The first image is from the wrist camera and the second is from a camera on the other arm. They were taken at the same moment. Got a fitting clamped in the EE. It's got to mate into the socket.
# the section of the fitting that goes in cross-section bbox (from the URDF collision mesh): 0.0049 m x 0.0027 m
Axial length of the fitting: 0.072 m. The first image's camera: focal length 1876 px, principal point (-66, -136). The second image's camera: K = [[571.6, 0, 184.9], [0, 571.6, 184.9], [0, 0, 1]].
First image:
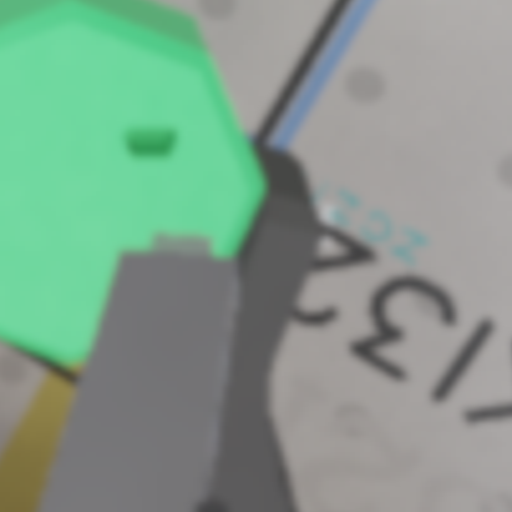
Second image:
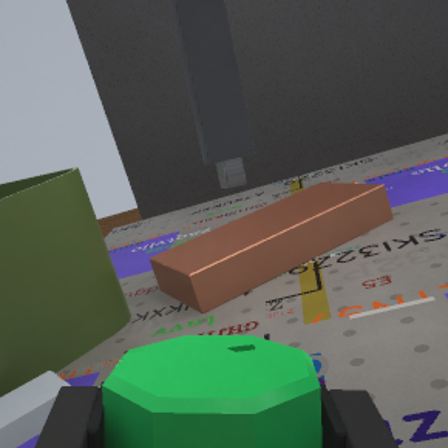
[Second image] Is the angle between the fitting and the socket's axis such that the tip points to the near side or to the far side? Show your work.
If it were straight, the fitting would be seen about 89° from end-on
It's seen about 85° from end-on
Its rear end leans 89 - 85 = 4° to the near side, so its tip points to the far side
So: far side
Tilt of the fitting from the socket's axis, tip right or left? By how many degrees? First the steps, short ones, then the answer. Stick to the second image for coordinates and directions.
Tip at (235, 185)
30 mm back along its center line: (201, 21)
If it were straight, that would be at (229, 19)
The difference has a component of 28.3 px left
At about 5.6 px/mm, that's 28.3 / 5.6 = 5.1 mm
Its rear end leans asin(5.1 / 30) = 10° that way, so its tip points right
So: right, 10°
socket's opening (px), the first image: (150, 143)
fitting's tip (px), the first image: (183, 248)
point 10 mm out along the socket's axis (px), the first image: (160, 179)
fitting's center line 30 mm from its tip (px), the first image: (143, 424)
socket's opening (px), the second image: (242, 348)
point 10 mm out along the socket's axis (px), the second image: (240, 293)
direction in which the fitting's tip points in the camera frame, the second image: [0.21, 0.98, 0.07]
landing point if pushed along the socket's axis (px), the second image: (240, 346)
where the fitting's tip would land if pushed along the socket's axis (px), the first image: (151, 131)
